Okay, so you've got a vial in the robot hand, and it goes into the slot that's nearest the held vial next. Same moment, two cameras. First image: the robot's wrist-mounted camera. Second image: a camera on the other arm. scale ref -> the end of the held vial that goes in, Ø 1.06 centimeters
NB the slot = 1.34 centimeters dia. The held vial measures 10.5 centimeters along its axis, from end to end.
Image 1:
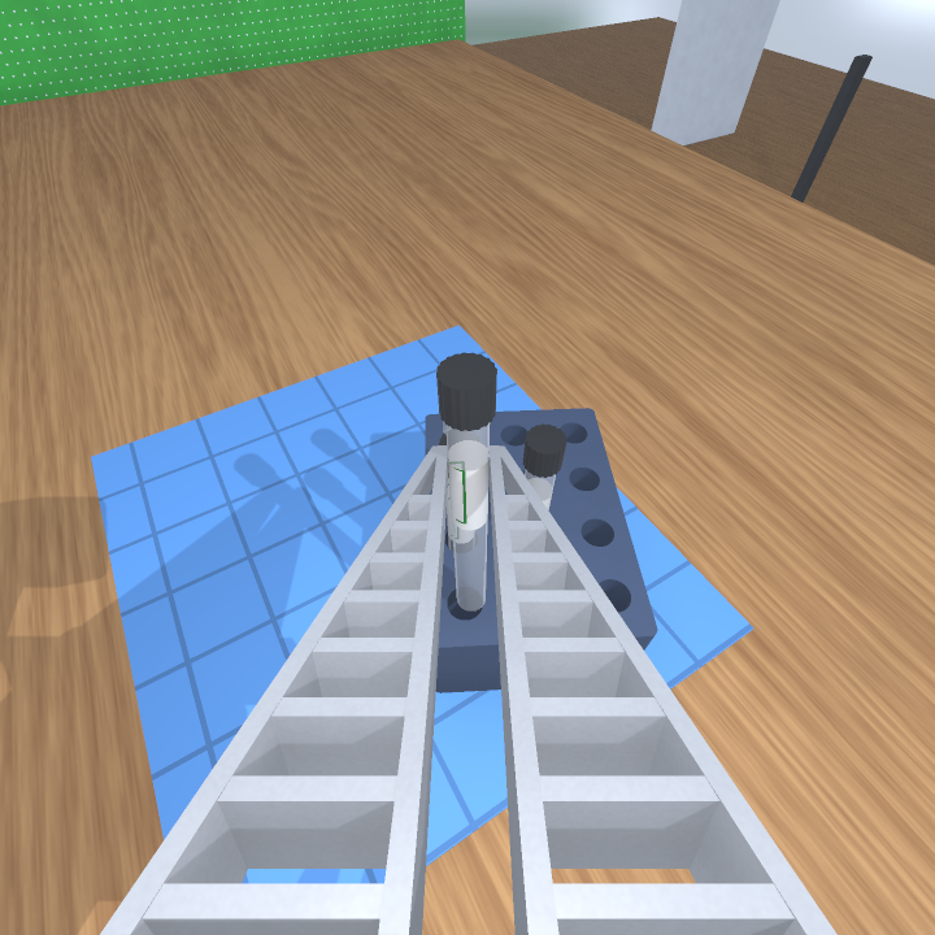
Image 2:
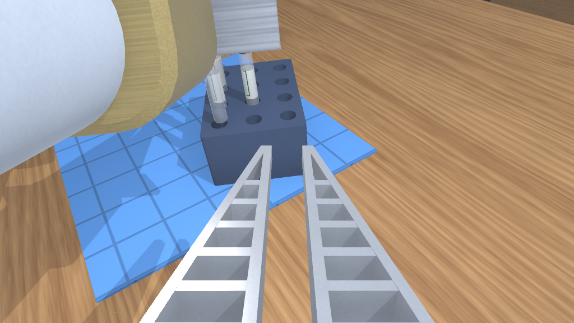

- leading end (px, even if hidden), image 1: (471, 599)
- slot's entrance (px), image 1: (465, 603)
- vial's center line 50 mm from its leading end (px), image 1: (469, 518)
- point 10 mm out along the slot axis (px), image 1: (465, 590)
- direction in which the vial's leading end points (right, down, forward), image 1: [0.01, 0.66, 0.75]
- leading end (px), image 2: (221, 119)
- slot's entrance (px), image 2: (219, 123)
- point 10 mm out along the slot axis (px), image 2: (216, 113)
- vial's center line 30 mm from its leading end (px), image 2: (212, 86)
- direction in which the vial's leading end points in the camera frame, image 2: [0.09, 0.77, 0.63]
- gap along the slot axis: 3.3 mm
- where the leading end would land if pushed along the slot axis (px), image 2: (222, 123)
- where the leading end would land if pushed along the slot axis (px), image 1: (471, 603)

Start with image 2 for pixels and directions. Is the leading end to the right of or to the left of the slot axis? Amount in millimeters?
right, 2.2 mm

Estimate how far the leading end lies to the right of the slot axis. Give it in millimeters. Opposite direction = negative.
+2.2

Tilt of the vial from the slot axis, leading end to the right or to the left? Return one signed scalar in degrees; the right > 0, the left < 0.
0
